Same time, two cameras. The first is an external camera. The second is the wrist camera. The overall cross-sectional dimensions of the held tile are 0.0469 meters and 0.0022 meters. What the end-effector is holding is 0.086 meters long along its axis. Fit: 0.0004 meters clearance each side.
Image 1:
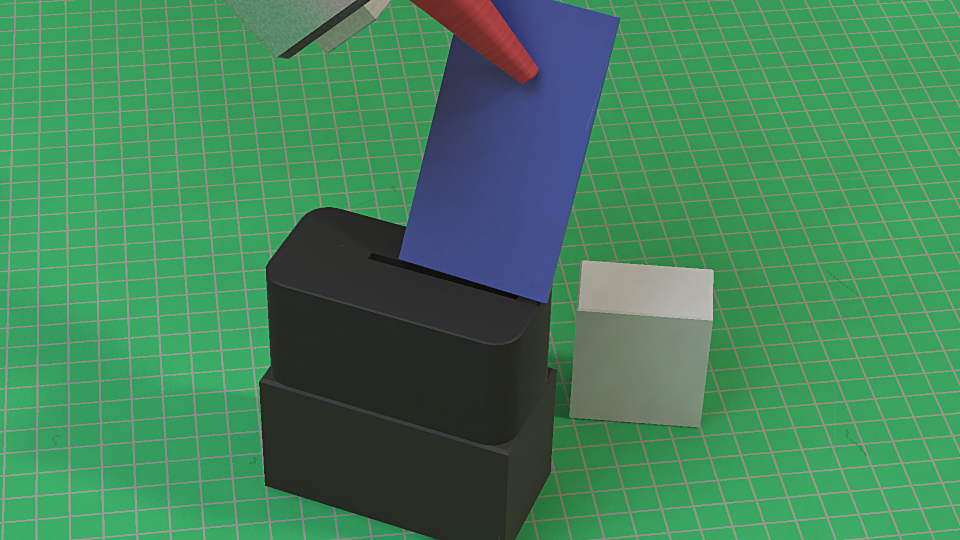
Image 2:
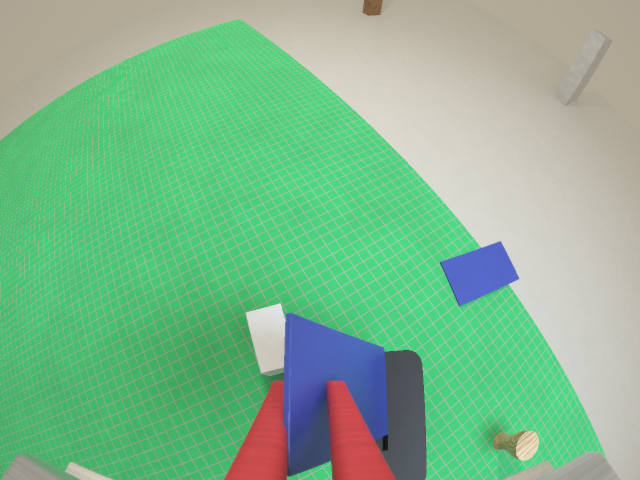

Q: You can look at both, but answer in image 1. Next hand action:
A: Swing the held tile's rear end 13 degrees left and 29 degrees toward the camera, pivoting on its tip. Move the held tile 8.7 mm left and 3.6 mm away from the camera. Then slide it straight in.
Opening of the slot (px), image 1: [443, 275]
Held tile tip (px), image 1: [472, 281]
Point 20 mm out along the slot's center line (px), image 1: [444, 223]
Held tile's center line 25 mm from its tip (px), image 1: [492, 199]
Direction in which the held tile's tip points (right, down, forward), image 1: [-0.24, 0.96, 0.17]
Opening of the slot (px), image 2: [384, 408]
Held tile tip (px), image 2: [384, 390]
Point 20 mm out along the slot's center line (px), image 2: [394, 410]
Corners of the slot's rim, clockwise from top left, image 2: [379, 364], [385, 364], [388, 450], [382, 451]
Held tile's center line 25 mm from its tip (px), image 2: [367, 392]
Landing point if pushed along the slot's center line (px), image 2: [383, 390]
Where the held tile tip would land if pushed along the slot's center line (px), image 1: [472, 284]
